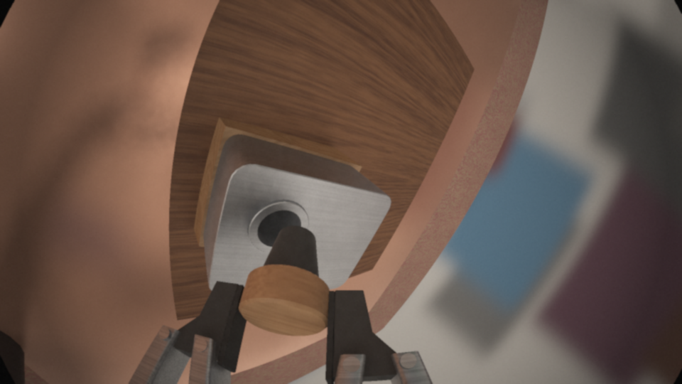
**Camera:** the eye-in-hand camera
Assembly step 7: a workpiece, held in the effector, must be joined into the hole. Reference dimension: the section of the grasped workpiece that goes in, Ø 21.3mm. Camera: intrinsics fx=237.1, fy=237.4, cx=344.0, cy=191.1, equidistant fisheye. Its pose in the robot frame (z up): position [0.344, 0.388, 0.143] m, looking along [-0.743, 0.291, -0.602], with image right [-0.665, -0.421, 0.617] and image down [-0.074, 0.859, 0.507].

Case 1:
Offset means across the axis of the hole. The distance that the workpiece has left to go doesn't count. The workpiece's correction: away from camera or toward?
Away from the camera.

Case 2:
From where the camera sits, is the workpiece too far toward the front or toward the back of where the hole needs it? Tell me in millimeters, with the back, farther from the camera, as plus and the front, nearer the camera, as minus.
-2.5 mm

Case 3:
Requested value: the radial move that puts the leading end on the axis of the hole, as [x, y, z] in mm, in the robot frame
[2.1, 5.1, -0.4]

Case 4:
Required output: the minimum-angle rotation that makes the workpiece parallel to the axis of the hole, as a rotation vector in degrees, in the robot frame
[16, -25, -3]

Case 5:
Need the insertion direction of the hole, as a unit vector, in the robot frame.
[-0.17, 0.00, -0.98]

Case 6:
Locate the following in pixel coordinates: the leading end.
(297, 239)

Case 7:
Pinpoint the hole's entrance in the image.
(279, 229)

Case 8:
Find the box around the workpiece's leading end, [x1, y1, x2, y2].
[278, 225, 315, 251]

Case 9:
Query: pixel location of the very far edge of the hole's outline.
(287, 243)

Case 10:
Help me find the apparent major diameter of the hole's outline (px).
46

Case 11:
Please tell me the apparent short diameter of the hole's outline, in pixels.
35

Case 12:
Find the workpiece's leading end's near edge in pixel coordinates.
(291, 225)

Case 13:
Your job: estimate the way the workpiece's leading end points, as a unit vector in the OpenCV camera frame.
[0.00, -0.59, 0.81]

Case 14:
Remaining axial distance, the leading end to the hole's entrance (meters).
0.0131 m

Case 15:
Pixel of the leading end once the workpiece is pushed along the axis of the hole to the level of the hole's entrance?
(287, 221)

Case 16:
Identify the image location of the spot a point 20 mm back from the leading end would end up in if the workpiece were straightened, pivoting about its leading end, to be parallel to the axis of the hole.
(316, 273)
